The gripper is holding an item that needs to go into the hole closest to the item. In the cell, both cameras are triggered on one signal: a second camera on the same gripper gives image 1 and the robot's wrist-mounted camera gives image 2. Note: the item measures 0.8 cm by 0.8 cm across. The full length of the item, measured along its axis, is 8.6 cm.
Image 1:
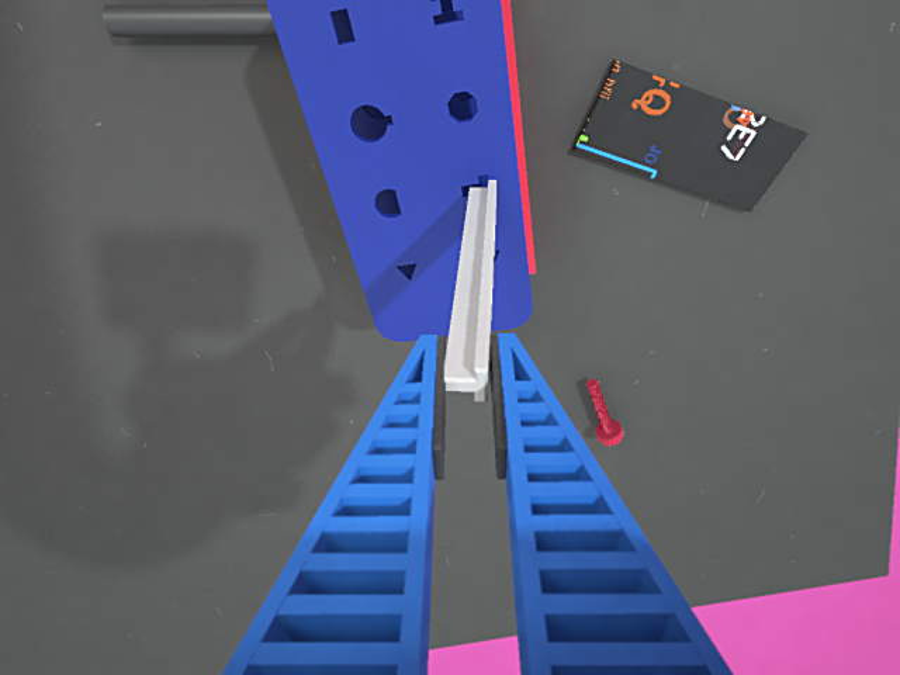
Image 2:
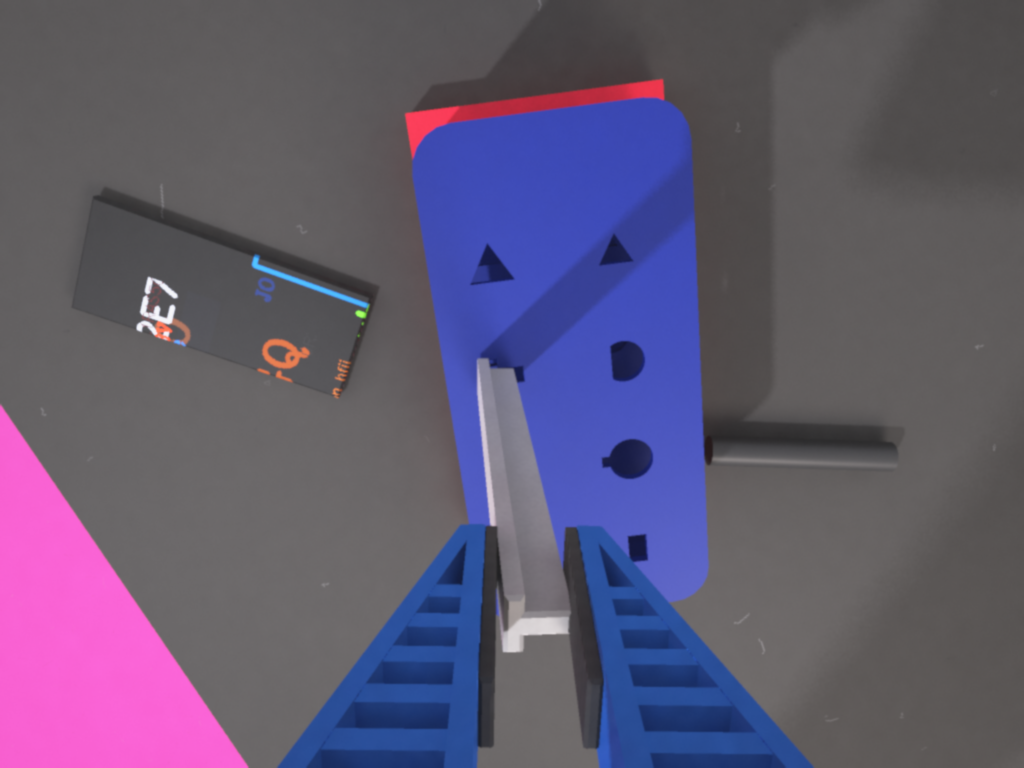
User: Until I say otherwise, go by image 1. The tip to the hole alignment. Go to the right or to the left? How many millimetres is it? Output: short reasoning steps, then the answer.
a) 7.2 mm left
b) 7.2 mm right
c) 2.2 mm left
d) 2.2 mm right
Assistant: Tip at [483, 192], hole at [475, 190]
Gap along the axis ≈ 0.4 mm
Pushed straight in, it lands at [483, 191]
Its miss has a component of 7.3 px to the right
Scale that way ≈ 3.3 px/mm
Offset = 7.3 / 3.3 = 2.2 mm
=> c

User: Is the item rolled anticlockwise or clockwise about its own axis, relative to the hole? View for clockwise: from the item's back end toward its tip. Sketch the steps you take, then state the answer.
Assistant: Across its tip, its midline runs from [471, 192] to [494, 192]
Matched to the hole, that would run from [471, 193] to [494, 190]
So it's rolled about 8° clockwise
=> Clockwise

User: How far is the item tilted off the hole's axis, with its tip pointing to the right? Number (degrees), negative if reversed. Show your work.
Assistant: Tip at [483, 192]
50 mm back along its center line: [475, 280]
If it were straight, that would be at [487, 283]
The difference has a component of 11.9 px to the left
At about 4.33 px/mm, that's 11.9 / 4.33 = 2.7 mm
Its back end leans asin(2.7 / 50) = 3° that way, so its tip points to the right
=> 3

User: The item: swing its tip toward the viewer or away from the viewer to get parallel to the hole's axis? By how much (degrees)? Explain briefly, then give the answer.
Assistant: If it were straight, the item would be seen about 24° from end-on
It's seen about 23° from end-on
Its back end leans 24 - 23 = 1° toward the viewer, so its tip points away from the viewer
=> 1° toward
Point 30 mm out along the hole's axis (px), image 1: [476, 238]
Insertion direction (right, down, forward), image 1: [0.03, -0.63, 0.78]
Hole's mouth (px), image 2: [505, 376]
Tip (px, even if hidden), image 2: [495, 374]
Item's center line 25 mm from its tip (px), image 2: [502, 418]
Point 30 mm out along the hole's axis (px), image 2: [507, 428]
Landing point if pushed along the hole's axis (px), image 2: [495, 373]

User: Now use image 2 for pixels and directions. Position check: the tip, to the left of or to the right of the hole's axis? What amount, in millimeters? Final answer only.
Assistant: 2.2 mm left
